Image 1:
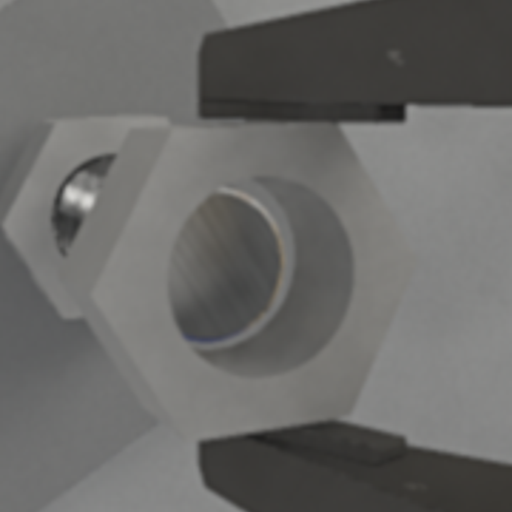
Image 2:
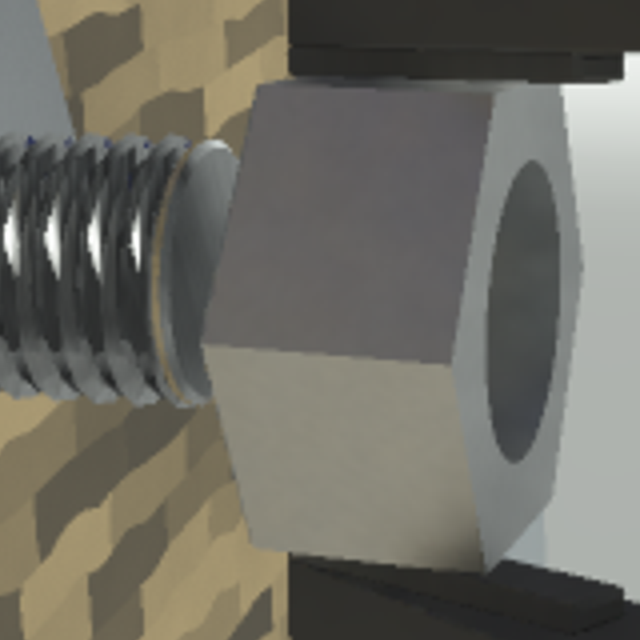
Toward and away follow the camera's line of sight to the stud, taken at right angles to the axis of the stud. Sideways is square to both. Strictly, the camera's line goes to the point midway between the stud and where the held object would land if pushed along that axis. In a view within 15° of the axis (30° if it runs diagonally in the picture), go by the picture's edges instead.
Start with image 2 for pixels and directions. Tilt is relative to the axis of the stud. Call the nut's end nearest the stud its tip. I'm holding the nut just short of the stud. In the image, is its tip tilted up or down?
Up

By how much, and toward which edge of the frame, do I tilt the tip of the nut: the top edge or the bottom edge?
2° toward the bottom edge

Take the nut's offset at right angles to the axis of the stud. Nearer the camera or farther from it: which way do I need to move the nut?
Nearer the camera.

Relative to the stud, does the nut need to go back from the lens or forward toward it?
Forward toward the lens, 2 mm.

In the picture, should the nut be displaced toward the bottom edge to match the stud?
No

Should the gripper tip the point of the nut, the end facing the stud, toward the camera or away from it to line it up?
Toward the camera
